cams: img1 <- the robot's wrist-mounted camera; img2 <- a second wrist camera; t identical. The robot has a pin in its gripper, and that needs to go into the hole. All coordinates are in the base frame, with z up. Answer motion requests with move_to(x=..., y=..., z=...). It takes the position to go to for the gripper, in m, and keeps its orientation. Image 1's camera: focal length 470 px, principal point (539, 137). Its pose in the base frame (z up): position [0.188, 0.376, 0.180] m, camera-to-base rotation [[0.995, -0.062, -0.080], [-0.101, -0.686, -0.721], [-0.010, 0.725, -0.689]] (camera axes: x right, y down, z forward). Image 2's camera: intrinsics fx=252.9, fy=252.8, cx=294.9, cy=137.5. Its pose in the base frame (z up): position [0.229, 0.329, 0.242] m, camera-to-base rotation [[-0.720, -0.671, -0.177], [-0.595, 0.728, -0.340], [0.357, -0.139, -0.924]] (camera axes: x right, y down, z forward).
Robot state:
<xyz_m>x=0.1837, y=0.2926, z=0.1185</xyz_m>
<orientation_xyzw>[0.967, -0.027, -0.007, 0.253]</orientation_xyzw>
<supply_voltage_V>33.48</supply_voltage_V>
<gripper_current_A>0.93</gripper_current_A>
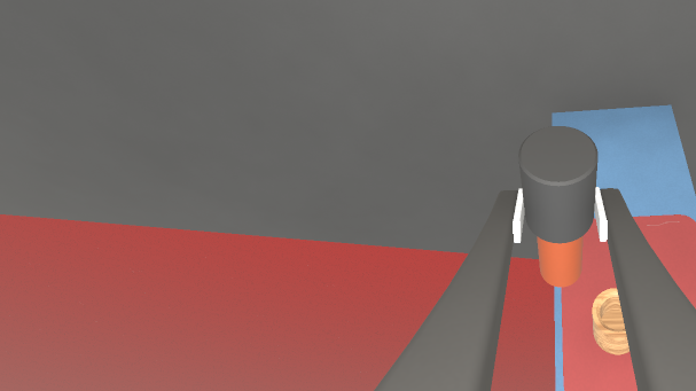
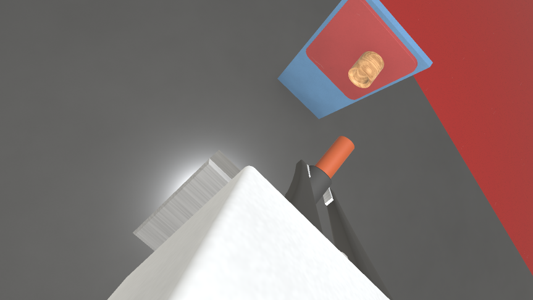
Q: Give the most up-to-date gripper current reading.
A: 0.93 A
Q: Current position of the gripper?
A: x=0.1837, y=0.2926, z=0.1185
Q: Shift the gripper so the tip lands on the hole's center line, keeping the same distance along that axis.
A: move_to(x=0.1993, y=0.2926, z=0.1127)
